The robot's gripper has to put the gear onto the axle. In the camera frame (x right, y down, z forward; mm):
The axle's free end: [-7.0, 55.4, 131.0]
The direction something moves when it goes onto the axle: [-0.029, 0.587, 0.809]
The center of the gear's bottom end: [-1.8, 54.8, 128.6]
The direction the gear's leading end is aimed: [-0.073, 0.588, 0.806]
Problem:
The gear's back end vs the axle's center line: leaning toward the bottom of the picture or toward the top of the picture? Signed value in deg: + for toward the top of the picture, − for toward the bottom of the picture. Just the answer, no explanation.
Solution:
0
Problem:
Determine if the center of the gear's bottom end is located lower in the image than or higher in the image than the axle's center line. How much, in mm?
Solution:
0.9 mm lower
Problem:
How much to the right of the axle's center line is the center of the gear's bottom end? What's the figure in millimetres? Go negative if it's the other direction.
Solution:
5.1
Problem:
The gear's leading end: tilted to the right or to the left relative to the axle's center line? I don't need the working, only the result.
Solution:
Left
